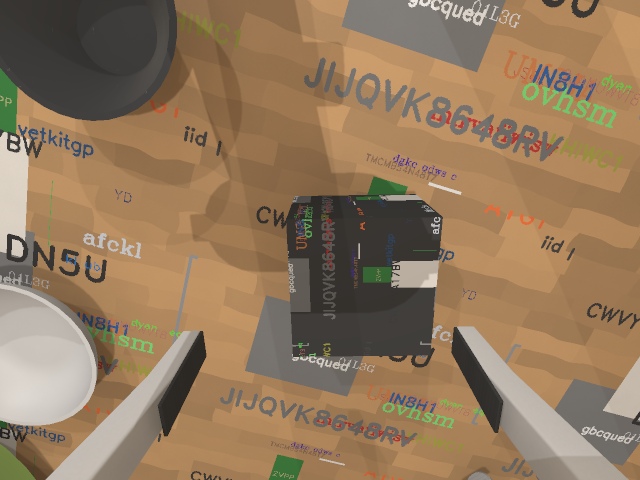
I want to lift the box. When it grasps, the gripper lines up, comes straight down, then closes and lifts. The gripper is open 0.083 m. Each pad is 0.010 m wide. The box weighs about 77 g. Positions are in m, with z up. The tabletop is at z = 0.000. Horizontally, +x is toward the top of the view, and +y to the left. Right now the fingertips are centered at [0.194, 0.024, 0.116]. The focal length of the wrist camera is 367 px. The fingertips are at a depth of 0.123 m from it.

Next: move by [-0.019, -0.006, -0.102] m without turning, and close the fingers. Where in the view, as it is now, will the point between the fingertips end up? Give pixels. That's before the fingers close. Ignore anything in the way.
[336, 271]

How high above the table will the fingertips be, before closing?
0.014 m

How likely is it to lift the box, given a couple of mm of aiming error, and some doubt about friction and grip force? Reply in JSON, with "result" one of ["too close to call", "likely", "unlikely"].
{"result": "unlikely"}
